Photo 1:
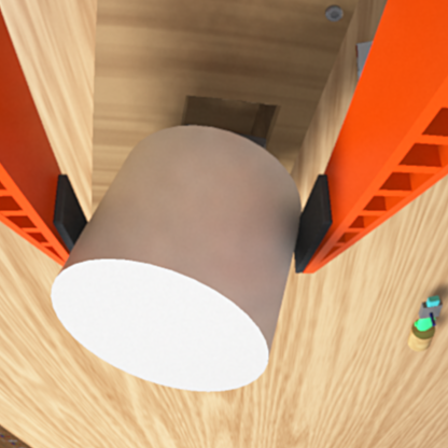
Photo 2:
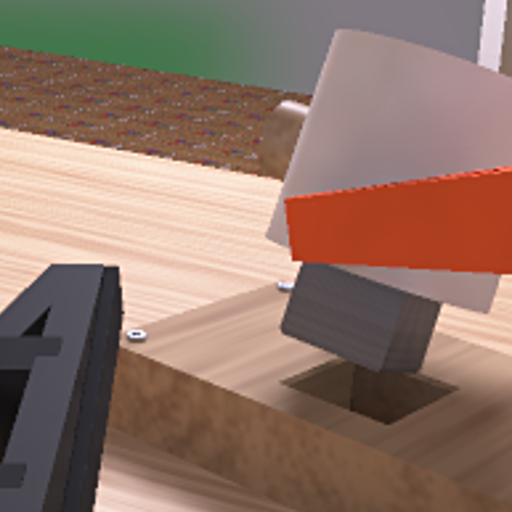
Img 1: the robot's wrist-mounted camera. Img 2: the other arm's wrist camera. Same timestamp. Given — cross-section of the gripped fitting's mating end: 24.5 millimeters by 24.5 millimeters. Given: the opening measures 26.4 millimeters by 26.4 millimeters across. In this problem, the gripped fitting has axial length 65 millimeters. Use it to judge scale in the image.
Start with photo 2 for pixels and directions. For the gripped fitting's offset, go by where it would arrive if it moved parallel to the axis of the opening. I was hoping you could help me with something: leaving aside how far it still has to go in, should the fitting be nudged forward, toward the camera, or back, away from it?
forward
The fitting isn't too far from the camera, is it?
Yes, it is.
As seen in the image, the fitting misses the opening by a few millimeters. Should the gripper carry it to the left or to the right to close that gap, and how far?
To the right, 5.1 mm
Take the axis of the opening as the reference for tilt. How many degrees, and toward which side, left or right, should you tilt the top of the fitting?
13 degrees, left
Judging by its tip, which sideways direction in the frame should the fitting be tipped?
Right
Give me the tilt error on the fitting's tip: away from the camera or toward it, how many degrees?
Toward the camera, 15°
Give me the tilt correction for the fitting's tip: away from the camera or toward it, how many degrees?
Away from the camera, 15°
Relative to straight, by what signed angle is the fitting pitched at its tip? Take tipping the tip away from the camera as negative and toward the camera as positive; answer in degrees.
+15°
